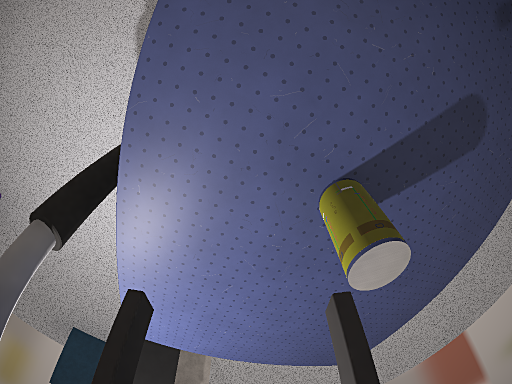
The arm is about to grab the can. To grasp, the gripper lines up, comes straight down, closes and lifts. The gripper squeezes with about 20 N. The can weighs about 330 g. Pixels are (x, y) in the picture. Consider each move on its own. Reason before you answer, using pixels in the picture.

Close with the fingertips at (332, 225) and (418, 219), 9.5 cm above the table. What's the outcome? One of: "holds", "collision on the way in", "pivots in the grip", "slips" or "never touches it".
Way in: clear.
The fingers overlap it by 2.7 cm from their tips.
They meet a corner or a slope.
That's too steep for friction to hold.
Answer: slips

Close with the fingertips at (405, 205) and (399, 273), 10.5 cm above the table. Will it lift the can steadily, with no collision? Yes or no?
Way in: clear.
The fingers overlap it by 1.7 cm from their tips.
They meet a corner or a slope.
That's too steep for friction to hold.
Answer: No
